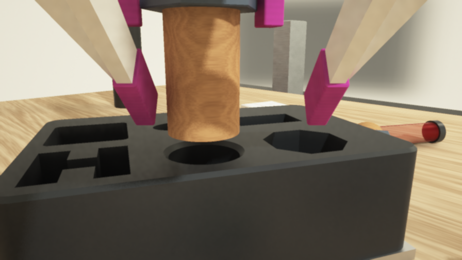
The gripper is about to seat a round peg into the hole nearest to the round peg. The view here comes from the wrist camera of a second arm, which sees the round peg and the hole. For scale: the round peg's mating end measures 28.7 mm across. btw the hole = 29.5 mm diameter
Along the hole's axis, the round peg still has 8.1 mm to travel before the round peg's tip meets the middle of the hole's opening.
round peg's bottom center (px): [203, 131]
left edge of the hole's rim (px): [168, 151]
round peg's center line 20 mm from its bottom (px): [202, 82]
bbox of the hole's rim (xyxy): [168, 140, 239, 162]
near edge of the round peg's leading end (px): [204, 141]
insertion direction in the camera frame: [0.00, 0.97, 0.25]
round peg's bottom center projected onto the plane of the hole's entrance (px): [204, 150]
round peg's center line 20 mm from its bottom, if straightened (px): [202, 82]
